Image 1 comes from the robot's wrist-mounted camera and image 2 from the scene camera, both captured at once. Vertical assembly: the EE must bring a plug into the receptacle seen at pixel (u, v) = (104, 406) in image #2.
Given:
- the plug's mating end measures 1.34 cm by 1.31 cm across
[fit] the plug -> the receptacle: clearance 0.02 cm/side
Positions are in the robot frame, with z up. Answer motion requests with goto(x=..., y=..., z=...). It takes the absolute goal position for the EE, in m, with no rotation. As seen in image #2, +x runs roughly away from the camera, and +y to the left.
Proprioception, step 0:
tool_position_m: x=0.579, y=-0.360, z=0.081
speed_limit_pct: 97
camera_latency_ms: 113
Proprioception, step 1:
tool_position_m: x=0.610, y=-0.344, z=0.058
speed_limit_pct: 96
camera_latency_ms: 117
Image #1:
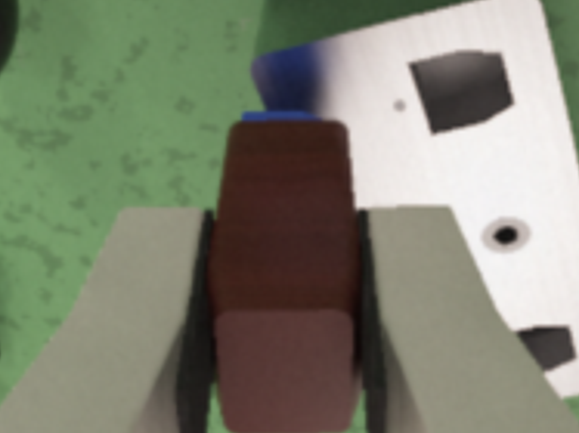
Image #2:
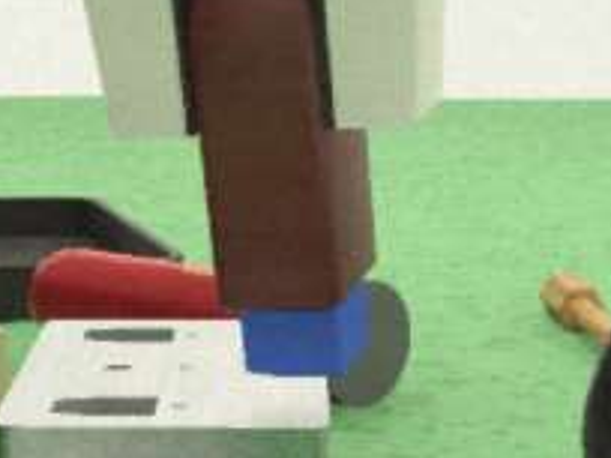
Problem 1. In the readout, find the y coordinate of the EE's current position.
-0.344
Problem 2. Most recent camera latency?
117 ms
